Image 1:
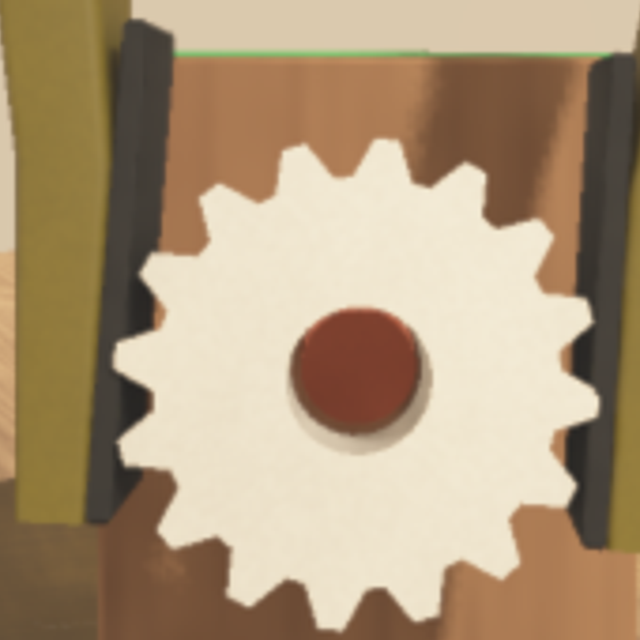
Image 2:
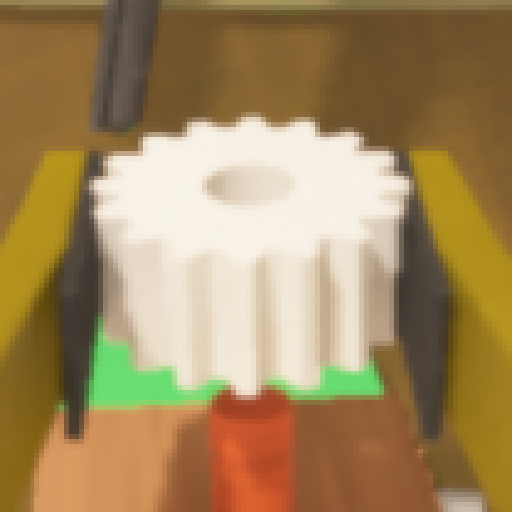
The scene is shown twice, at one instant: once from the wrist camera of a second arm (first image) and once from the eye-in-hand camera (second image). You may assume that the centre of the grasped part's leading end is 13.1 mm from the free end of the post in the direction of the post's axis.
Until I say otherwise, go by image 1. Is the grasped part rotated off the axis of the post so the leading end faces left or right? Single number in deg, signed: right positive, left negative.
-1.1
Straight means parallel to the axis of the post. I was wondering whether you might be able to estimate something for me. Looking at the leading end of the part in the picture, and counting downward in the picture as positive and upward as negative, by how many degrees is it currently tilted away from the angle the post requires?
+7.6°
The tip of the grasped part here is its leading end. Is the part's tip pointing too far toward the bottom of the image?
Yes
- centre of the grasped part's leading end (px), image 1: x=356, y=369
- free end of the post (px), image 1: x=358, y=366
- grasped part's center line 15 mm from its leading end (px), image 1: x=359, y=379
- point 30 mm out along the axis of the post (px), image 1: x=356, y=445
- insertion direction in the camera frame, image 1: [-0.09, -0.01, 1.00]
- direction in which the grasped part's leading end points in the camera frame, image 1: [-0.10, 0.12, 0.99]
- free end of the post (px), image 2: x=251, y=401
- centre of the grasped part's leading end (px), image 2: x=251, y=307
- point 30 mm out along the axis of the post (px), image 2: x=246, y=159
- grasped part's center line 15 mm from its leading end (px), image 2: x=248, y=189
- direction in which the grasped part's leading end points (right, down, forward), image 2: [0.03, 0.90, 0.44]
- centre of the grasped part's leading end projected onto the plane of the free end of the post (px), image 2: x=253, y=410
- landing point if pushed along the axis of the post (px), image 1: x=357, y=340
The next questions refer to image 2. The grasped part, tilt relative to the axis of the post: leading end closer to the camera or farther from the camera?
farther
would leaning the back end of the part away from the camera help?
yes
